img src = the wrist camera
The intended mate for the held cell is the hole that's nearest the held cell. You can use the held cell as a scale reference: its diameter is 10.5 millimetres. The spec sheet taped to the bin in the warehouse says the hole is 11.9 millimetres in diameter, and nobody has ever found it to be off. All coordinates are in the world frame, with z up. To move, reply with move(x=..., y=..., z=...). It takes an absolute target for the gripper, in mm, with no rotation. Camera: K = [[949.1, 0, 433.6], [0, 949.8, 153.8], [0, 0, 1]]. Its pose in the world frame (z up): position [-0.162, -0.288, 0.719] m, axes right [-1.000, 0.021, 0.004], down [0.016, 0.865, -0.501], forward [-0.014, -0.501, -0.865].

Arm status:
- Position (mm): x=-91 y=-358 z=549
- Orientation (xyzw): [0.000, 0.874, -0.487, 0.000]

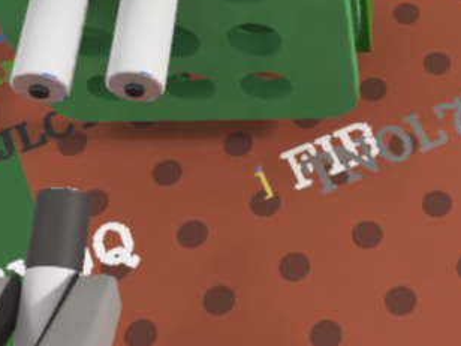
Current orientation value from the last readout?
[0.000, 0.874, -0.487, 0.000]
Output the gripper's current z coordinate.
549
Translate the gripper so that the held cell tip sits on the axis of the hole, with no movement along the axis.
move(x=-91, y=-358, z=552)
